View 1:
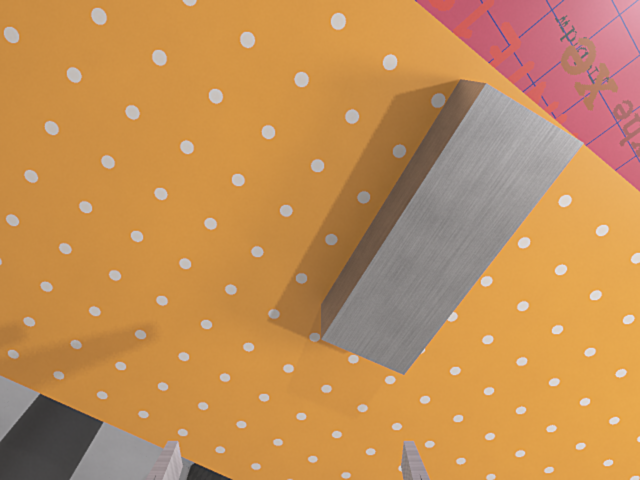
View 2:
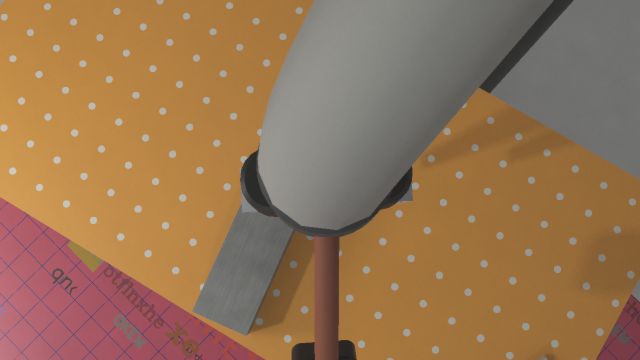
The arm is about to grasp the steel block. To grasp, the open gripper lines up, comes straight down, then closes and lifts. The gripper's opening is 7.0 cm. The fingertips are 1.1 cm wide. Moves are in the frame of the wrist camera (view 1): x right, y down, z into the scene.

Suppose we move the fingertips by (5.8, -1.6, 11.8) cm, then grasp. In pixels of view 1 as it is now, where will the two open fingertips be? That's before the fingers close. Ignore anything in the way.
(343, 326) and (460, 326)

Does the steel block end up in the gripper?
No

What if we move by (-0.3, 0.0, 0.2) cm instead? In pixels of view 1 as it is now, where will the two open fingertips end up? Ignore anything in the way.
(172, 450) and (391, 451)

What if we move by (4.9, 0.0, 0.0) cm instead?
(337, 452) and (558, 452)
